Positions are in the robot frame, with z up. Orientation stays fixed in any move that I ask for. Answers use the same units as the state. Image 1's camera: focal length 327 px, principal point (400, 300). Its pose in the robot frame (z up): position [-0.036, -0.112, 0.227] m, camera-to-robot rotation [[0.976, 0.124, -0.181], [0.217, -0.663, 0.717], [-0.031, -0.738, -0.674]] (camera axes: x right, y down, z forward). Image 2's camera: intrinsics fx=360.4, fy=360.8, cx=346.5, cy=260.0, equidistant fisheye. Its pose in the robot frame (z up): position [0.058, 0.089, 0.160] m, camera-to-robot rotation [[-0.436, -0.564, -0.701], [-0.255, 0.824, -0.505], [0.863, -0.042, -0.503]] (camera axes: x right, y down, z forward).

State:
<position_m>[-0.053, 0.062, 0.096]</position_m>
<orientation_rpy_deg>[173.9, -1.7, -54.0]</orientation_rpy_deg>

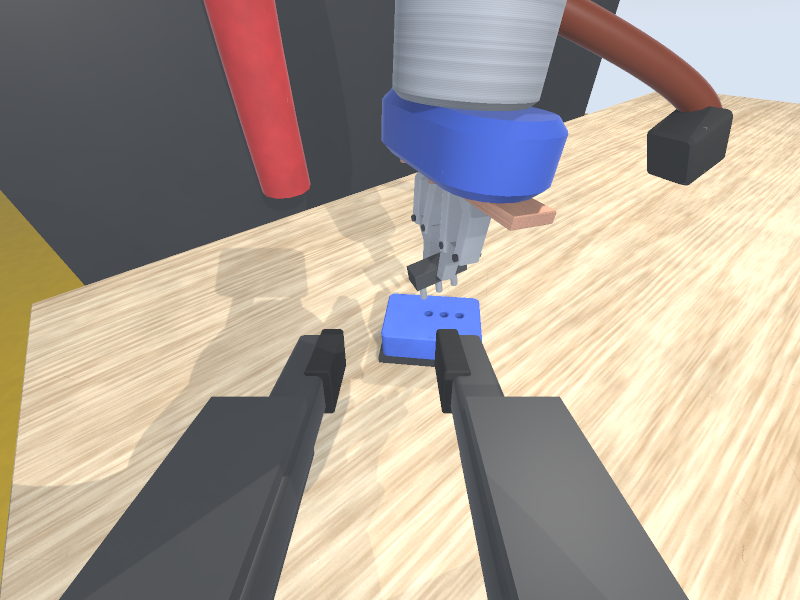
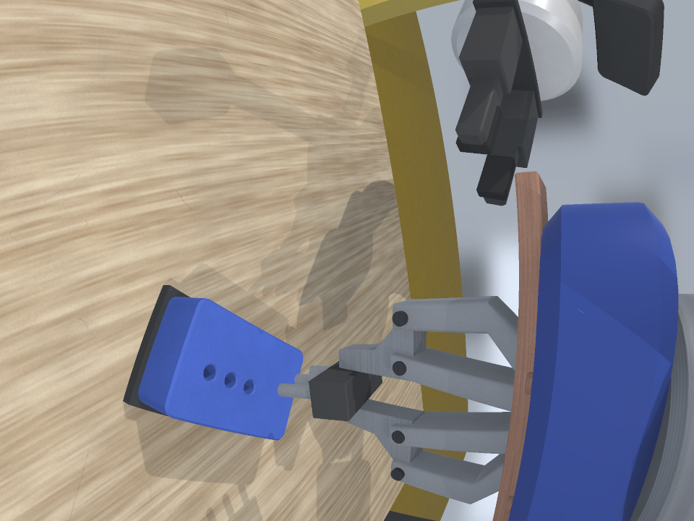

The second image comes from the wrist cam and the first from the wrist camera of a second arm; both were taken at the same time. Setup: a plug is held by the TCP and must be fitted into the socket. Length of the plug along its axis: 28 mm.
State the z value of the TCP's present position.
0.096 m

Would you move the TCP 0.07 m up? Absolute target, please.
[-0.053, 0.062, 0.166]

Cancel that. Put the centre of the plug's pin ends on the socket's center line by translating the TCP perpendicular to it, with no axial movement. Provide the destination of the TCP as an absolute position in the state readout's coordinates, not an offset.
[-0.049, 0.069, 0.096]
